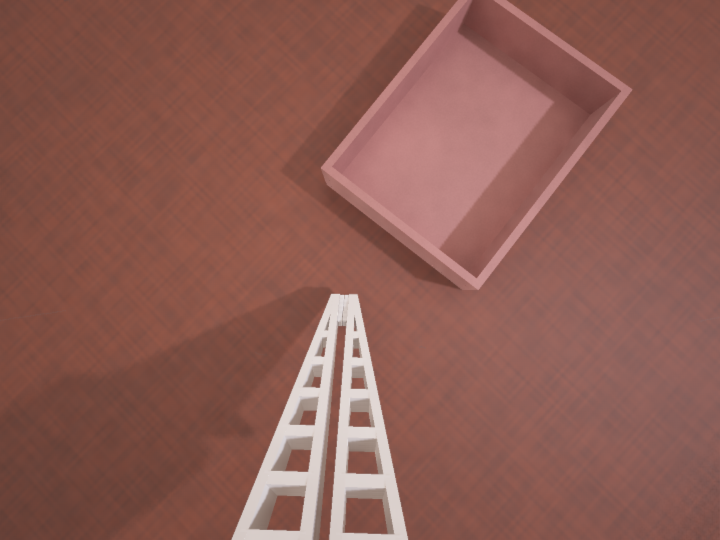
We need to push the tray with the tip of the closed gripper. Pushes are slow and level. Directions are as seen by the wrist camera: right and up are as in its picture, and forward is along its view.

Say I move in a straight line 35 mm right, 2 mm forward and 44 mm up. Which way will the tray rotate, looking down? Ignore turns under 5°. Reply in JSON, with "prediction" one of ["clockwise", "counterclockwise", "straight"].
{"prediction": "straight"}
